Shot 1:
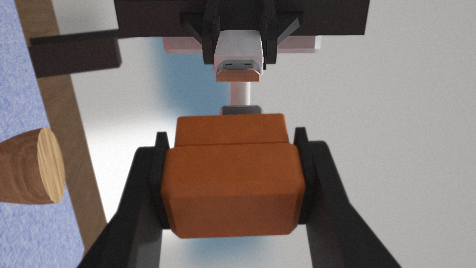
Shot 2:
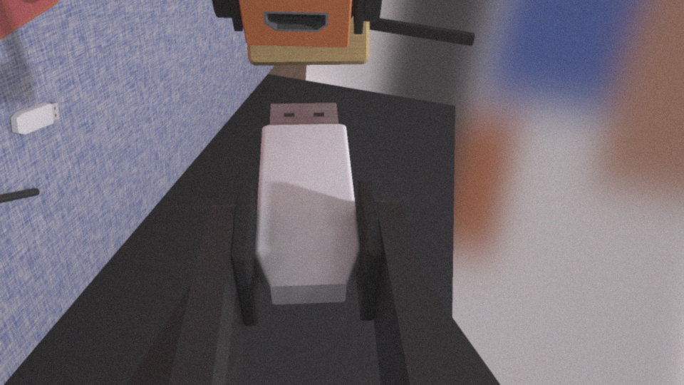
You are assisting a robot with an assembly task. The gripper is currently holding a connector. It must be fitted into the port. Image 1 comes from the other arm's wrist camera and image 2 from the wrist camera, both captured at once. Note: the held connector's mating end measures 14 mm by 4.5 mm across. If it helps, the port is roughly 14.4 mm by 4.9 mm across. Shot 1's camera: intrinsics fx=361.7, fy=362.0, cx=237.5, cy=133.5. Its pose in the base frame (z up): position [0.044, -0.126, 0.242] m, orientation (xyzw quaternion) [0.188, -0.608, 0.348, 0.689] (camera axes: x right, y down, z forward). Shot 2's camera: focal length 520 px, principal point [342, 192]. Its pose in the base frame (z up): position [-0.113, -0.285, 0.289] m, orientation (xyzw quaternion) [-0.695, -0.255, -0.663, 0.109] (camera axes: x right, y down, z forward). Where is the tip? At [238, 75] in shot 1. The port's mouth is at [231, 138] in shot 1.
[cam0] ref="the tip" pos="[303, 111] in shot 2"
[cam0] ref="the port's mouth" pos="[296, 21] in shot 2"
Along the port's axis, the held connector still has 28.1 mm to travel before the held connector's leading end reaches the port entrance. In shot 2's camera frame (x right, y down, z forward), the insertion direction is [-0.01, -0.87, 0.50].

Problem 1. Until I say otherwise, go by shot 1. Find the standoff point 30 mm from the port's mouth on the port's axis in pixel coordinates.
[229, 71]
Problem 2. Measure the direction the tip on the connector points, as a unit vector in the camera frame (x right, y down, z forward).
[-0.02, 0.50, -0.86]
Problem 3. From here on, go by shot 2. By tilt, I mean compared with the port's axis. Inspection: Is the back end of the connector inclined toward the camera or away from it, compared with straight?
The back end is inclined 15° toward the camera.
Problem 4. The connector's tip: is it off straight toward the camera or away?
Away, by 15°.
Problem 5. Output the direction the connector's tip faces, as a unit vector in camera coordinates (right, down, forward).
[-0.07, -0.71, 0.70]
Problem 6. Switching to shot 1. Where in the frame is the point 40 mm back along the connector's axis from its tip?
[239, 40]
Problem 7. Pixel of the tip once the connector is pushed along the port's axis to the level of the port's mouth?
[241, 139]
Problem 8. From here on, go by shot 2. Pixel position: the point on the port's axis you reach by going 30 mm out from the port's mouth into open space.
[291, 119]
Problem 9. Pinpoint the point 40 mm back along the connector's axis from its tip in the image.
[307, 258]
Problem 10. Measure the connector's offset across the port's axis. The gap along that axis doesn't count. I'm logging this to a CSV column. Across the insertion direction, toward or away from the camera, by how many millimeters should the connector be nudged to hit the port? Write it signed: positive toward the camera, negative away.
-0.7
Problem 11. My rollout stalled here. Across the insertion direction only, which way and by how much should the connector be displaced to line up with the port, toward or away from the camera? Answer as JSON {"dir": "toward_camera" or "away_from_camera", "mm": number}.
{"dir": "away_from_camera", "mm": 0.7}
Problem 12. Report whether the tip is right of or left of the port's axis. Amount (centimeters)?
right, 0.27 cm
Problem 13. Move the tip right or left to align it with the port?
left
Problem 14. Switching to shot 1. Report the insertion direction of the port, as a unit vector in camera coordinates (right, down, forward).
[0.04, 0.71, -0.71]
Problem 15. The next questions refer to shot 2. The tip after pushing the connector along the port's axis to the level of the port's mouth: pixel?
[307, 20]
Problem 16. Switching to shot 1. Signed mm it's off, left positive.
-2.7 mm
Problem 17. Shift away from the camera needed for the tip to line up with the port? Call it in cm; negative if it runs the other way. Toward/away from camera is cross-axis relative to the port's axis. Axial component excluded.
-0.06
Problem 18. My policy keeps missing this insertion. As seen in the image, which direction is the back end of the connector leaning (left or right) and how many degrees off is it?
Right, 3 degrees
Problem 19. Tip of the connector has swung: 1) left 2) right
1
